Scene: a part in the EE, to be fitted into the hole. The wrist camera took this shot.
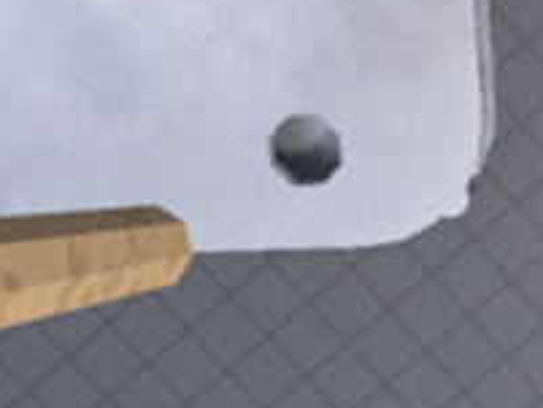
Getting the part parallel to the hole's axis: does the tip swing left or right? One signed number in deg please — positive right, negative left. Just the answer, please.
3.5
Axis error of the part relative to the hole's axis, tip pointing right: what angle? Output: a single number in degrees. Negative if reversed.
-3.5
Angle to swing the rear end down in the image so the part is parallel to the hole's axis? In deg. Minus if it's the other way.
11.7
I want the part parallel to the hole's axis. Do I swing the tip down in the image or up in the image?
Up
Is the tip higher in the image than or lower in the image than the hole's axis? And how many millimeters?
0.8 mm lower
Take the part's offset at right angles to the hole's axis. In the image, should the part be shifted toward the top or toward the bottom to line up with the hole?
Toward the top
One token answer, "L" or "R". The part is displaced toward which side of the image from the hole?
L
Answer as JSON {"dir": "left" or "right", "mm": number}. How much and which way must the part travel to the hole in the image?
{"dir": "right", "mm": 3.5}
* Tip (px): (150, 247)
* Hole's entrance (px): (305, 150)
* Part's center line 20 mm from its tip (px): (80, 258)
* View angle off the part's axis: 17.0 deg
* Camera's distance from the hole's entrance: 21.2 cm
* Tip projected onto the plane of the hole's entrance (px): (279, 156)
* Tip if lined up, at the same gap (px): (183, 240)
